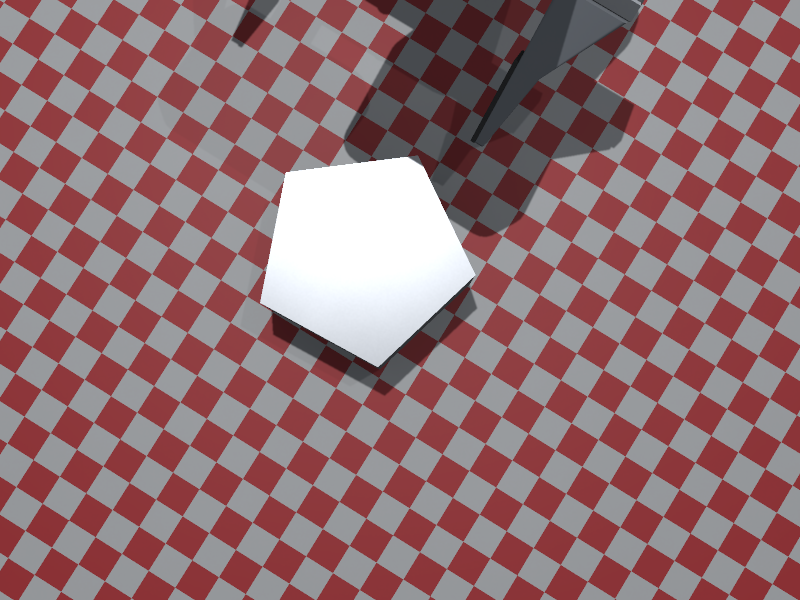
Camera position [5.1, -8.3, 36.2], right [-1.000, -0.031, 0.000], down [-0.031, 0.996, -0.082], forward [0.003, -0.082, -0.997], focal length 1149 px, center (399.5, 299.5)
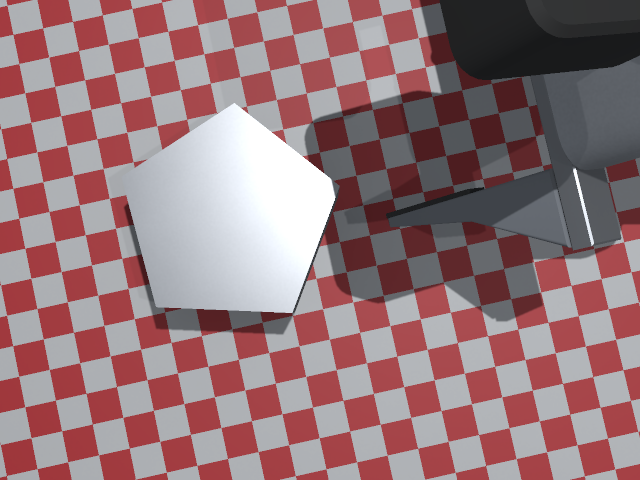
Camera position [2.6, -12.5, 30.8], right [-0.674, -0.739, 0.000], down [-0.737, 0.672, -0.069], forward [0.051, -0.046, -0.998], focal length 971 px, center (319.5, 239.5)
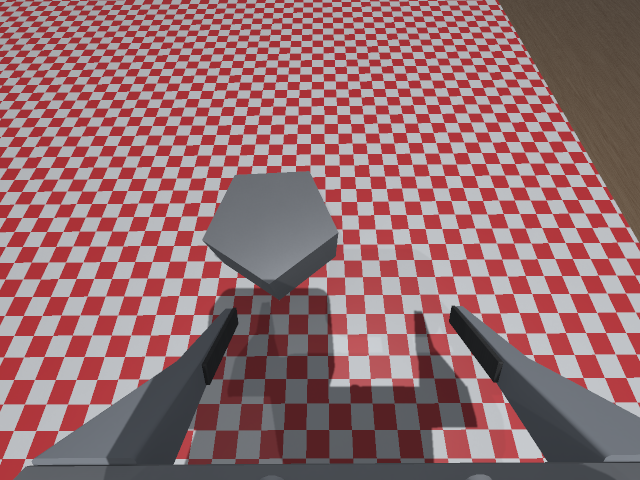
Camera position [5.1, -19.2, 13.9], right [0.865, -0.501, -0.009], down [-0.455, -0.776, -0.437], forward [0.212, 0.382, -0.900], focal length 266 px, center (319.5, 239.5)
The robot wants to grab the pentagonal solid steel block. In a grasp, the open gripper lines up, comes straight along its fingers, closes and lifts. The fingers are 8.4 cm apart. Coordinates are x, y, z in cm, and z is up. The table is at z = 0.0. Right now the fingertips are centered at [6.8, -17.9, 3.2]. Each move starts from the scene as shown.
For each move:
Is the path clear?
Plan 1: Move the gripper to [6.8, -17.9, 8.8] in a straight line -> Yes
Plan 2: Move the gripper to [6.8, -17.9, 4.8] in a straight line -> Yes
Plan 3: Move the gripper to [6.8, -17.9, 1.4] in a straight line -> Yes
